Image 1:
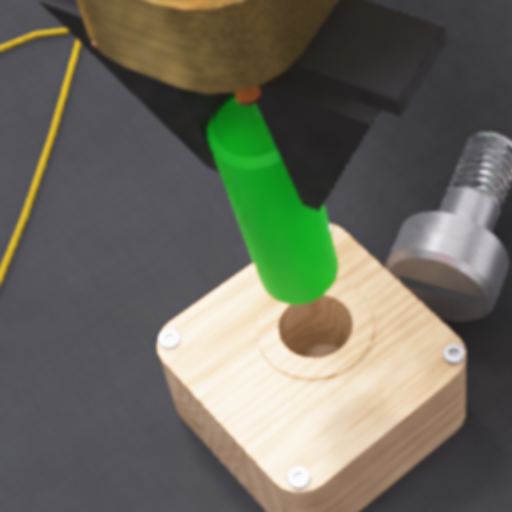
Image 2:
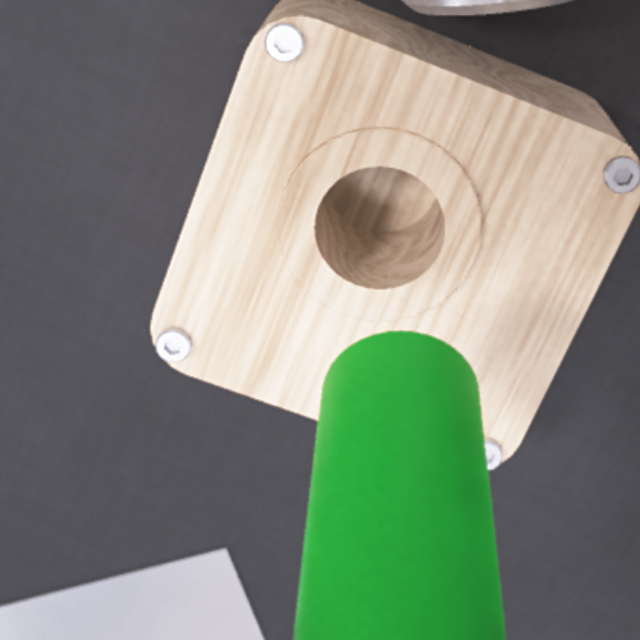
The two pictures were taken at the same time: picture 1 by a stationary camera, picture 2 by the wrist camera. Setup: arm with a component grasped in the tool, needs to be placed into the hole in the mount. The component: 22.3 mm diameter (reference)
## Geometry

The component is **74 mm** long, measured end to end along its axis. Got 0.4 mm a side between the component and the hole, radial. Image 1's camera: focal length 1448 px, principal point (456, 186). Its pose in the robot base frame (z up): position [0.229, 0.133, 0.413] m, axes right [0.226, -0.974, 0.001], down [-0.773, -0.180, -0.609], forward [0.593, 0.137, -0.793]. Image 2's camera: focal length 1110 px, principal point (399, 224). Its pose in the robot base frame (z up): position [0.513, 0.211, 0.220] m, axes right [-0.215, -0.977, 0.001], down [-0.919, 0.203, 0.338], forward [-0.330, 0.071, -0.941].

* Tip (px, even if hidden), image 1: (299, 271)

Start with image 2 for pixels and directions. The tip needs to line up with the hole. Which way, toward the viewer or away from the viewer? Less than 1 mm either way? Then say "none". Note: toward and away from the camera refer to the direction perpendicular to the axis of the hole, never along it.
Toward

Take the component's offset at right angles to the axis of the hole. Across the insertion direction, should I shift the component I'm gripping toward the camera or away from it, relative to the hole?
I should shift it toward the camera.
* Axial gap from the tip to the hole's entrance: 43.1 mm
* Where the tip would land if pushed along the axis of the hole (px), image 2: (399, 274)
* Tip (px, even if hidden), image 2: (400, 389)
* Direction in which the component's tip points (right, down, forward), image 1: [0.06, 0.52, 0.85]

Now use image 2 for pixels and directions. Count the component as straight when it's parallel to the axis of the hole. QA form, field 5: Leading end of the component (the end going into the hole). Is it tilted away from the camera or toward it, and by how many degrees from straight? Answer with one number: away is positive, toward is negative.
-7°

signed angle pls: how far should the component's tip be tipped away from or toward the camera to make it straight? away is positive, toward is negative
+7°
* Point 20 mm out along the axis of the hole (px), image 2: (377, 272)
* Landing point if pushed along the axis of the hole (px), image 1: (311, 352)
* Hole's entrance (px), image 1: (315, 325)
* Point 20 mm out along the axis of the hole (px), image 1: (310, 289)
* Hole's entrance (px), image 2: (379, 229)
